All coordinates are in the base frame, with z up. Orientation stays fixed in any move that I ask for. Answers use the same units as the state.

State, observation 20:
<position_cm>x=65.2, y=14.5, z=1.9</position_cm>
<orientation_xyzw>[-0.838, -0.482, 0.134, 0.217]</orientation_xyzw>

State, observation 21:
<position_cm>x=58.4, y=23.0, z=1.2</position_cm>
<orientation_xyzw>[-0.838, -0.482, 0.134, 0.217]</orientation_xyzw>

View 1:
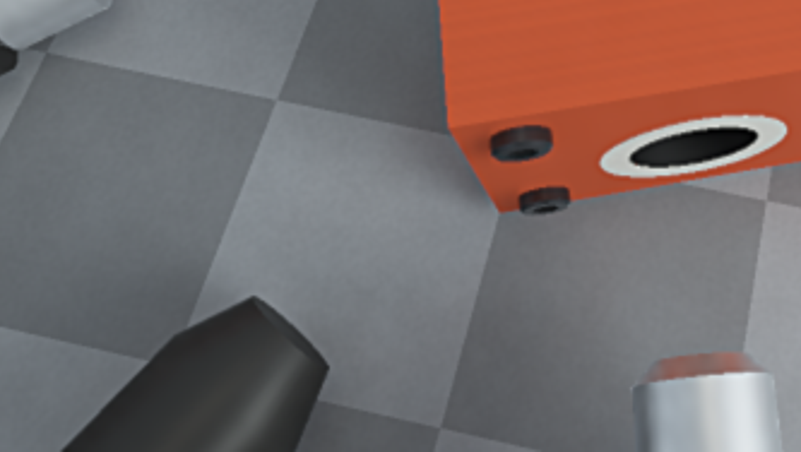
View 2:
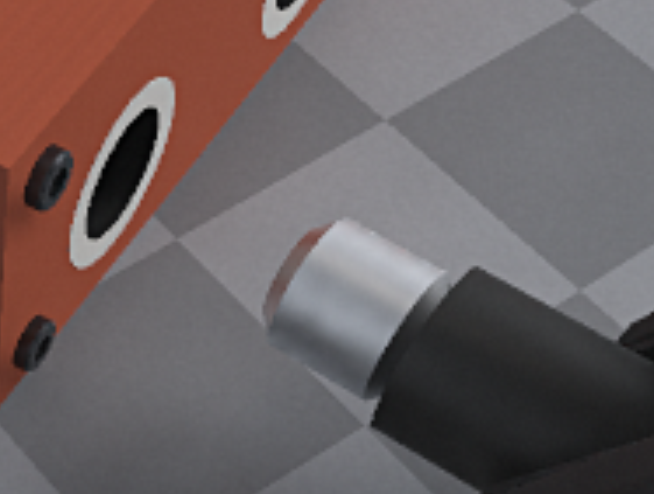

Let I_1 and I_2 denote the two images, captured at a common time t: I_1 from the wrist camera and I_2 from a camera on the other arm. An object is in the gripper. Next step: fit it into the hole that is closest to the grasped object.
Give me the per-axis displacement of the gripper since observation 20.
x=-6.8, y=8.5, z=-0.7
